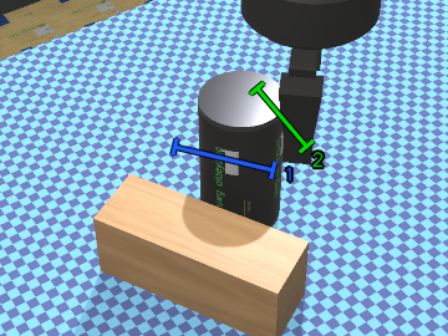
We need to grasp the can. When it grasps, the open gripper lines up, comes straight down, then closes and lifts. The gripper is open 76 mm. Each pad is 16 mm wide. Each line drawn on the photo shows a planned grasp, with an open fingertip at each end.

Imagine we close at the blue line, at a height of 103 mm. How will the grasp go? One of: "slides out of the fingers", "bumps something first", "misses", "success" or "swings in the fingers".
misses
